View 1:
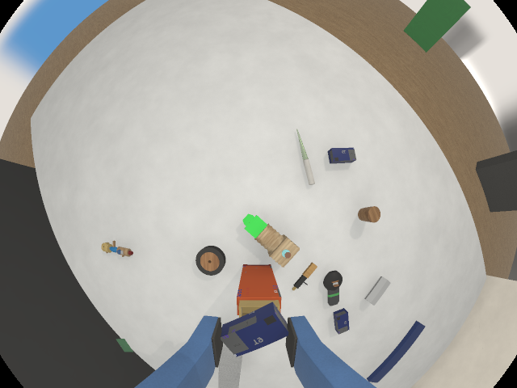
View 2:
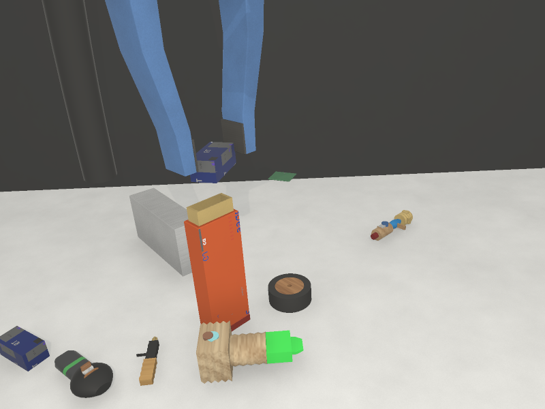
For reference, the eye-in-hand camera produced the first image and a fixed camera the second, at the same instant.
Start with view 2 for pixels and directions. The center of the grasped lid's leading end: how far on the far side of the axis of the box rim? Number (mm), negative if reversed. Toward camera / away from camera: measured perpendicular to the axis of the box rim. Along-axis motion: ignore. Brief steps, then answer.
View 2: leading end at (214, 172), box rim at (209, 202)
View 1: leading end at (254, 323), box rim at (259, 313)
Let g be the gap along the axis, d the offset away from view 2's camera, and s the offset to the right in view 2
s ≈ 6.2 mm
In view 2 it looks 20.1 mm out along the axis: 0.91 g + 0.42 d = 20.1
In view 1 it looks -3.6 mm across the axis (right is positive): -0.61 d - 0.79 s = -3.6
Solving: g = 23.1 mm, d = -2.1 mm
=> -2.1
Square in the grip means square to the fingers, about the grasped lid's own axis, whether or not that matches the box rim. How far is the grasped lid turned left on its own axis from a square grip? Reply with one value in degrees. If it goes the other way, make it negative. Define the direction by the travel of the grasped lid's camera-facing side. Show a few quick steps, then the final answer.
Across its leading end, its midline runs from (202, 171) to (227, 173)
Square in the fingers, that would run from (206, 169) to (222, 175)
So it's rolled about 30° right
=> -30
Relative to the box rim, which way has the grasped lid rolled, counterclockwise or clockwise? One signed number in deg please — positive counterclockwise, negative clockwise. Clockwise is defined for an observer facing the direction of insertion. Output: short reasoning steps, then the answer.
Across its leading end, its midline runs from (202, 171) to (227, 173)
Matched to the box rim, that would run from (206, 169) to (222, 175)
So it's rolled about 30° counterclockwise
=> +30
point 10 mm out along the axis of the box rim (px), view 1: (259, 320)
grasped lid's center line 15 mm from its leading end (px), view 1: (254, 337)
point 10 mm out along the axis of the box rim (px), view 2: (207, 189)
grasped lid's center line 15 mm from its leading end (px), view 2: (212, 151)
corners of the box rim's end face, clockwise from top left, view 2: (186, 207), (221, 192), (232, 197), (197, 212)
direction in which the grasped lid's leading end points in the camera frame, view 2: [0.06, 0.90, 0.44]
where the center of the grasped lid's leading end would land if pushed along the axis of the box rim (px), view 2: (218, 202)
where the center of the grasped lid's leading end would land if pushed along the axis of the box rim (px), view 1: (254, 307)
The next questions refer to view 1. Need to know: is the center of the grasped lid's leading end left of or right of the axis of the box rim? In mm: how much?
left, 3.8 mm
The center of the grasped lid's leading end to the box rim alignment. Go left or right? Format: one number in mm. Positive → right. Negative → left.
+3.8
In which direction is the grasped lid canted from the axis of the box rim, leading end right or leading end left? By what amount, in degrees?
0°
